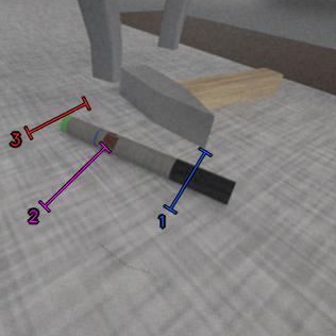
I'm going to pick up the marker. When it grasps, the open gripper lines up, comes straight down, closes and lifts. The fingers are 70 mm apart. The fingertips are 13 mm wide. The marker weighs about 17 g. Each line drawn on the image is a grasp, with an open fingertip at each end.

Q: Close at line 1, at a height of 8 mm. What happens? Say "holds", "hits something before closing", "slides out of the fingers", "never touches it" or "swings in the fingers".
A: holds
